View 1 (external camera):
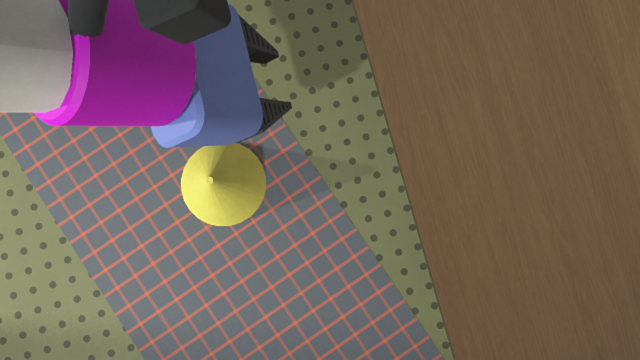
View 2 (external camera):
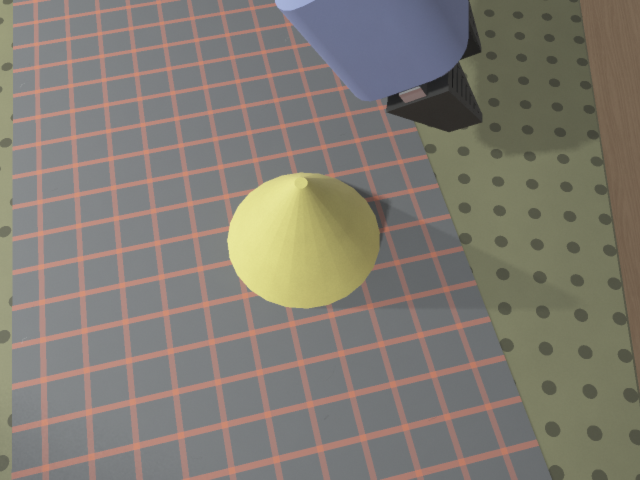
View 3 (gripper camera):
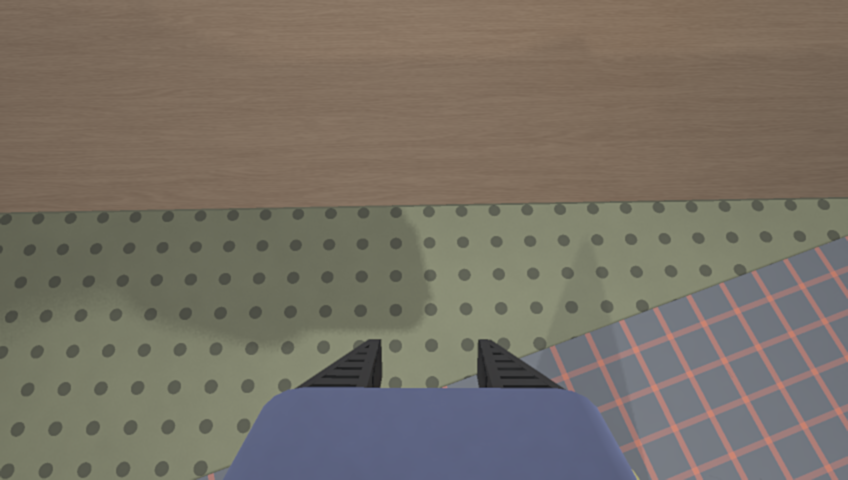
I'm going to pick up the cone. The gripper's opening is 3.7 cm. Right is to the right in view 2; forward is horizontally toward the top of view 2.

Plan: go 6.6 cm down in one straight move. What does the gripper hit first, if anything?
The table
